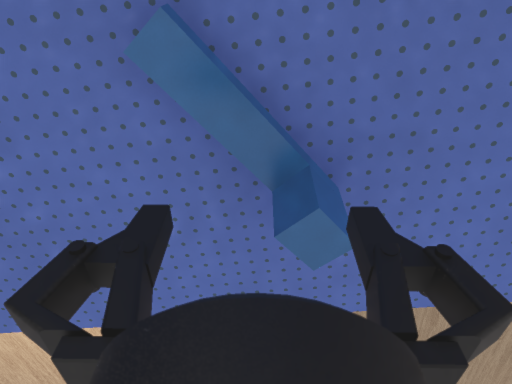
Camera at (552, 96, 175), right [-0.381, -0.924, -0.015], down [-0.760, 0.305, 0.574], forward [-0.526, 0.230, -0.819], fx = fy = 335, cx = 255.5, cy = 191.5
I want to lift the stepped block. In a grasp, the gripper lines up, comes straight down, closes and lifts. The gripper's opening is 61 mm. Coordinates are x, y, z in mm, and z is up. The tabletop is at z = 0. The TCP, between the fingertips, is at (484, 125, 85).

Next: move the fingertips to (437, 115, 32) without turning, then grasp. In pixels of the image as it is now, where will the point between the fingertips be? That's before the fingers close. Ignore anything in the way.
(309, 213)

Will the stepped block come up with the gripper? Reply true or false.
true

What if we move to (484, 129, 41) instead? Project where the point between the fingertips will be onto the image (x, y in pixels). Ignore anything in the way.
(251, 158)

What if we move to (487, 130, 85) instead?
(242, 215)

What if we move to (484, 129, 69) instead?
(249, 194)

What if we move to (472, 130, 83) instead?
(257, 242)

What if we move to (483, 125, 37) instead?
(260, 152)

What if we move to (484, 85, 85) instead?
(375, 181)

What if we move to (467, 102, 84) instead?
(334, 231)

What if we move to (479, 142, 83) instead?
(219, 235)
